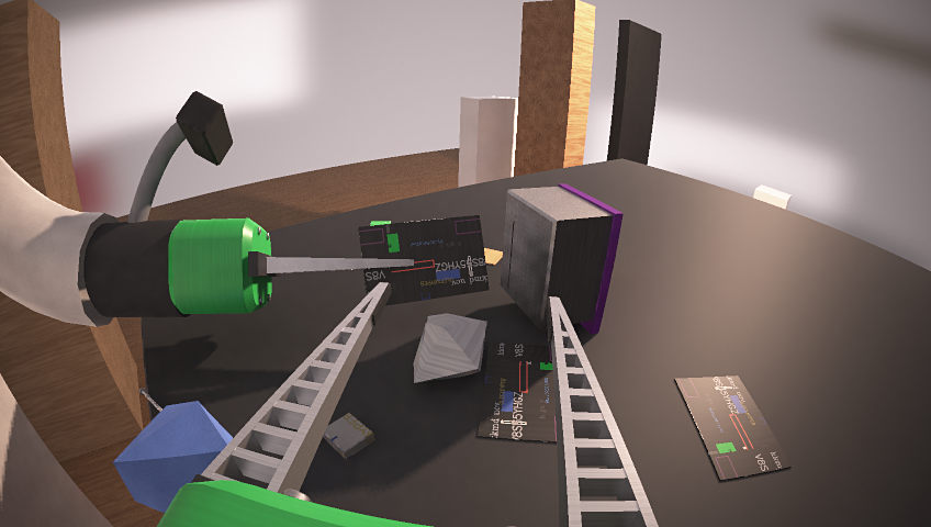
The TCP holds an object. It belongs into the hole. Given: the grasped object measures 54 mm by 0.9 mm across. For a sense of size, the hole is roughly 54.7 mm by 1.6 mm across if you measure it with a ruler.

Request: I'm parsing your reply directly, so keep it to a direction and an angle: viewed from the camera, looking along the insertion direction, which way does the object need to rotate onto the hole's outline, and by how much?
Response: clockwise 27°
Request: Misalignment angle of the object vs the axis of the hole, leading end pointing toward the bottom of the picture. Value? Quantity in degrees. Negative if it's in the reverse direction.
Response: 0
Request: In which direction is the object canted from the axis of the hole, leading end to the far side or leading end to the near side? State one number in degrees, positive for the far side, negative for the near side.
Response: -1
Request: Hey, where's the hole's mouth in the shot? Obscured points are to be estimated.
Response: (510, 255)
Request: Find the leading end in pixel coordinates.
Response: (484, 252)
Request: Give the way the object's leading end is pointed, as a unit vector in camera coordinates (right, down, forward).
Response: [0.94, -0.12, 0.32]
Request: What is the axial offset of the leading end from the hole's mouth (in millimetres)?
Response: 21
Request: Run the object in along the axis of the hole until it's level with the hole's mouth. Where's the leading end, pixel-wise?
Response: (511, 249)
